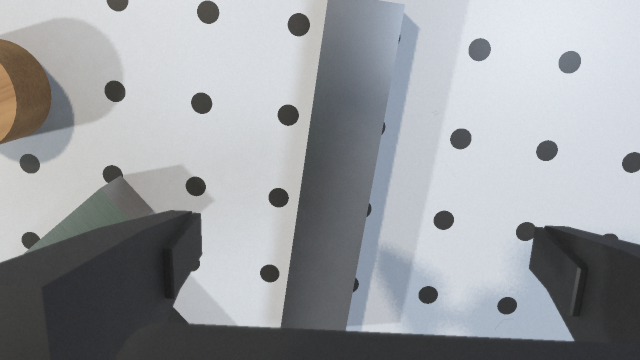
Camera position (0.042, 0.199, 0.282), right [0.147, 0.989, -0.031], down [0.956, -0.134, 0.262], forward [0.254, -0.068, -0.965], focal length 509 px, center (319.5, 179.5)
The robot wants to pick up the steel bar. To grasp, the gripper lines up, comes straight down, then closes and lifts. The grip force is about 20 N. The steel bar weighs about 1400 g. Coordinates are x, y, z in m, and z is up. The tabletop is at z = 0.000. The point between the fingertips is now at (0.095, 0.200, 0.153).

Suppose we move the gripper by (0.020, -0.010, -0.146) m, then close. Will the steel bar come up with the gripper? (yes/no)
yes

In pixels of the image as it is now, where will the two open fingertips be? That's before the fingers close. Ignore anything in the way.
(258, 173) and (417, 180)

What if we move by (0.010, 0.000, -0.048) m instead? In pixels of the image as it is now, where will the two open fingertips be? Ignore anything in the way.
(240, 210) and (483, 220)

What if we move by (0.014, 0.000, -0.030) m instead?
(232, 239) and (499, 250)

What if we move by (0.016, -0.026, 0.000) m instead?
(124, 299) and (438, 313)

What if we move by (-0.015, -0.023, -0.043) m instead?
(160, 156) and (415, 166)

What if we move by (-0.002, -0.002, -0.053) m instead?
(232, 176) and (471, 185)

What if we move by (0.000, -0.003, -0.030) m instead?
(215, 201) and (486, 212)

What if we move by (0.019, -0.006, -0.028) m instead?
(217, 257) and (483, 268)

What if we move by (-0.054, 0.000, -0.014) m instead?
(174, 29) and (503, 40)
